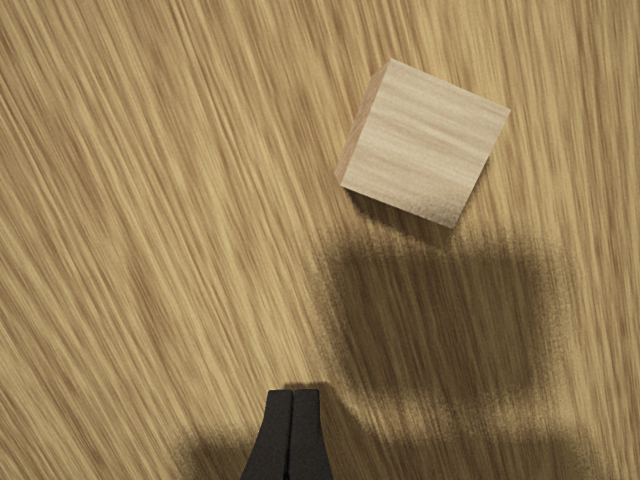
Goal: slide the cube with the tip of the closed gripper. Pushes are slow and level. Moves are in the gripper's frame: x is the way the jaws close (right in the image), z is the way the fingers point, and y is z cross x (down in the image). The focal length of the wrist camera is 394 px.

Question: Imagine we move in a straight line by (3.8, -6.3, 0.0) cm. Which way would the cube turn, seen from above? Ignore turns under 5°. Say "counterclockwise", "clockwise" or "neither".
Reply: counterclockwise
